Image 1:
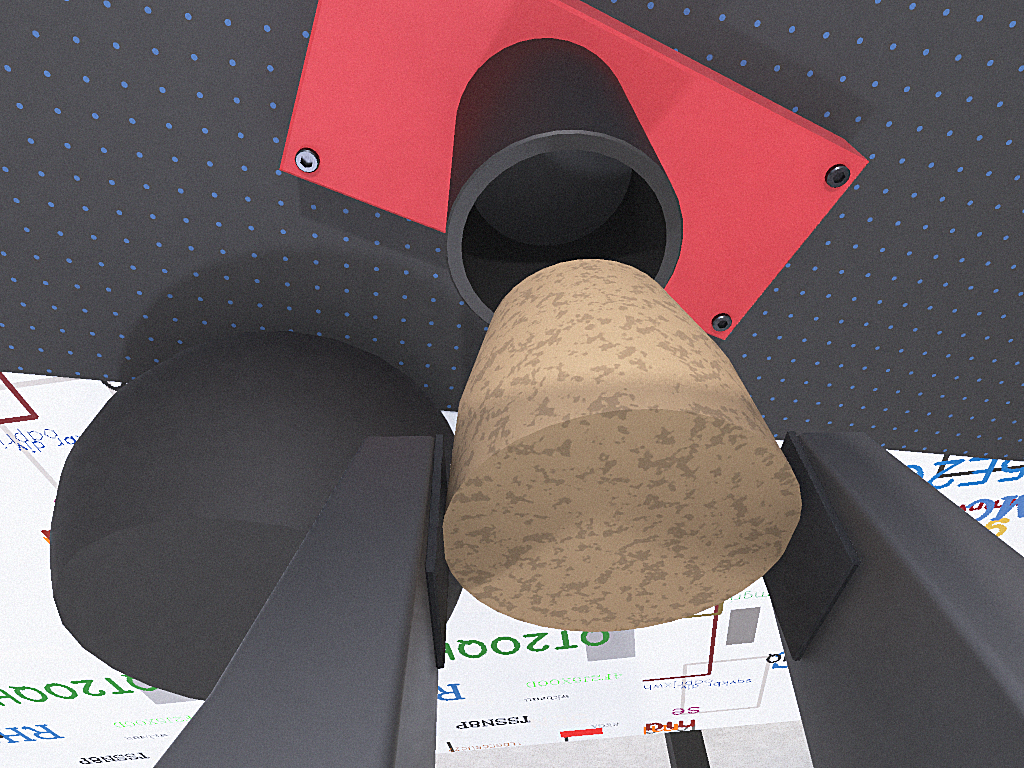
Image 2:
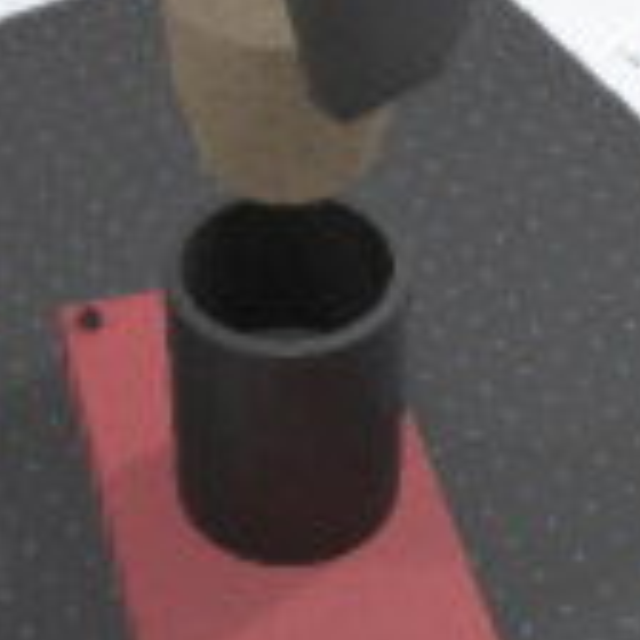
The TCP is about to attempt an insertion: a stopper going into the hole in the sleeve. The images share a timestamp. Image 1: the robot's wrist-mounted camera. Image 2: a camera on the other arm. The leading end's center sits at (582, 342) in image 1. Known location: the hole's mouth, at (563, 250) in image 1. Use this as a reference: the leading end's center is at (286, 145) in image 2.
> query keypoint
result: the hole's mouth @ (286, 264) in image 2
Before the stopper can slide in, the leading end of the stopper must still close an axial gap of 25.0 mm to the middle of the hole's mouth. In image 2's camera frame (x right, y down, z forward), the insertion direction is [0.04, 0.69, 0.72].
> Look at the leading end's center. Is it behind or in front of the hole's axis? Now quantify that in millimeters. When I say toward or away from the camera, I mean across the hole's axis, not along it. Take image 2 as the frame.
0.1 mm in front
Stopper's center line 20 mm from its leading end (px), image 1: (602, 450)
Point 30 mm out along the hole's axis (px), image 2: (285, 119)
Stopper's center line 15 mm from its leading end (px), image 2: (286, 66)
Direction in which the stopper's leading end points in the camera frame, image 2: [0.04, 0.69, 0.72]
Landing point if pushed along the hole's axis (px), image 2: (287, 265)
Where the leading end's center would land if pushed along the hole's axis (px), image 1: (564, 250)
